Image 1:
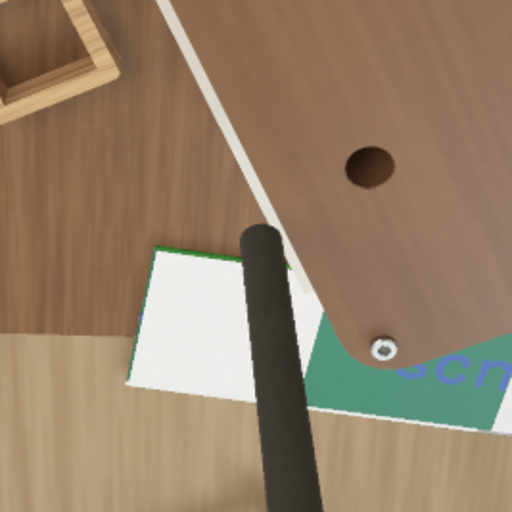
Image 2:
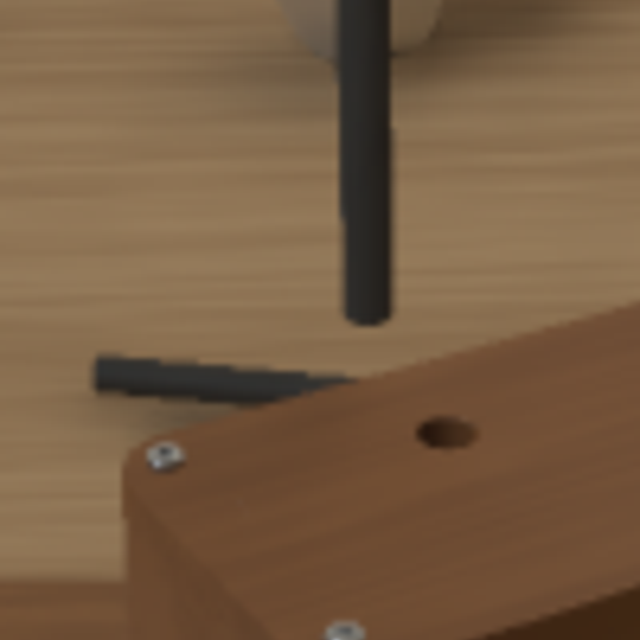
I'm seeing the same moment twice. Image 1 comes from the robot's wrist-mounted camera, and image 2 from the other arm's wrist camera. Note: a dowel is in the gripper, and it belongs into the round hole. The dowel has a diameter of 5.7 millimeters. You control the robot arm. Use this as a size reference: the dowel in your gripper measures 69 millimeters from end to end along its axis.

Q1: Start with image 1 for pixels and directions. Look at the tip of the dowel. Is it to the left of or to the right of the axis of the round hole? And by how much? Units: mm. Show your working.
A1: Tip at (260, 239), round hole at (369, 167)
Gap along the axis ≈ 6.4 mm
Pushed straight in, it lands at (257, 211)
Its miss has a component of 119.1 px left
Scale that way ≈ 7.31 px/mm
Offset = 119.1 / 7.31 = 16.3 mm
So: Left, 16.3 mm

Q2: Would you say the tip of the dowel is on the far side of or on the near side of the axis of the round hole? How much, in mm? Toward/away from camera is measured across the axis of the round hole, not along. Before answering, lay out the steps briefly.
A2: Image 1: tip at (260, 239), round hole at (369, 167)
Image 2: tip at (368, 315), round hole at (447, 432)
Let g be the gap along the axis, d the offset away from image 1's camera, and s the offset to the right in image 1
s ≈ -16.3 mm
In image 1 it looks 5.4 mm out along the axis: 0.56 g + 0.82 d + 0.07 s = 5.4
In image 2 it looks 12.6 mm out along the axis: 0.86 g - 0.19 d - 0.48 s = 12.6
Solving: g = 6.4 mm, d = 3.6 mm
So: Far side, 3.6 mm

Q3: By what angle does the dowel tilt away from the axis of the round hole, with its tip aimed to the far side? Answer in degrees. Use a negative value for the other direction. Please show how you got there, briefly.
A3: Tip at (260, 239)
30 mm back along its center line: (282, 408)
If it were straight, that would be at (282, 400)
The difference has a component of 8.2 px to the far side
At about 6.87 px/mm, that's 8.2 / 6.87 = 1.2 mm
Its tail end leans asin(1.2 / 30) = 2° that way, so its tip points to the near side
So: -2
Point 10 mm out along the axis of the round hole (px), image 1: (382, 210)
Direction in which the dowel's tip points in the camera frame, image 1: [0.00, -0.45, 0.89]
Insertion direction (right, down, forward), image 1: [0.00, -0.41, 0.91]
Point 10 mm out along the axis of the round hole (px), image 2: (450, 351)
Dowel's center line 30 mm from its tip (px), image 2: (364, 69)
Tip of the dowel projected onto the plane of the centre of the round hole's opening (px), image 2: (367, 365)
